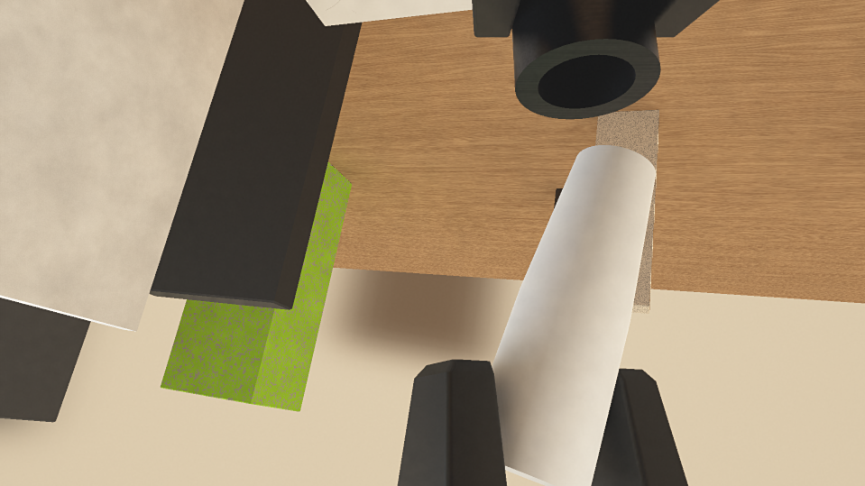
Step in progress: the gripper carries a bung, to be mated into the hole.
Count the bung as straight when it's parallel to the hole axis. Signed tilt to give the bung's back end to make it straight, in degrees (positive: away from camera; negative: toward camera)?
+9°
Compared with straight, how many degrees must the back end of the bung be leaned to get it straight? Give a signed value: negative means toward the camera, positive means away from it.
+9°
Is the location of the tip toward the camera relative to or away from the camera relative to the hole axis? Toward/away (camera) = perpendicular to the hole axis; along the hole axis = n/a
toward
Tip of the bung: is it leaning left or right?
Right.
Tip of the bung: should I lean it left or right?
Left.
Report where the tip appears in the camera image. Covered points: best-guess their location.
(614, 168)
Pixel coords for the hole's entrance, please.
(585, 83)
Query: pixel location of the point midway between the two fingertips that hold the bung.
(538, 367)
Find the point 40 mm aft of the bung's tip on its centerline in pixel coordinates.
(523, 471)
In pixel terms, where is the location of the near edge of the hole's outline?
(582, 56)
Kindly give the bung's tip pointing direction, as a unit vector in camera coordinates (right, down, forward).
[0.35, -0.88, 0.33]
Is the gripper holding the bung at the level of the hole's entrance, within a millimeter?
no
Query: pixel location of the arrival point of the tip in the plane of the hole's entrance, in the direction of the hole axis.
(604, 68)
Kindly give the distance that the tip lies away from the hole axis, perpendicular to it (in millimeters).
4.1 mm
